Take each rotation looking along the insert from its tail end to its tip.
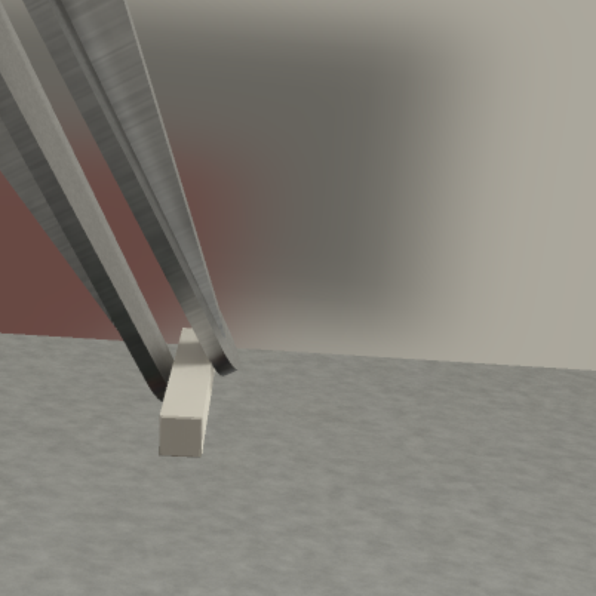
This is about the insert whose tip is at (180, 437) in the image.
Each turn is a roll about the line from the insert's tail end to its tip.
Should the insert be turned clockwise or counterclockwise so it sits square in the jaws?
Clockwise
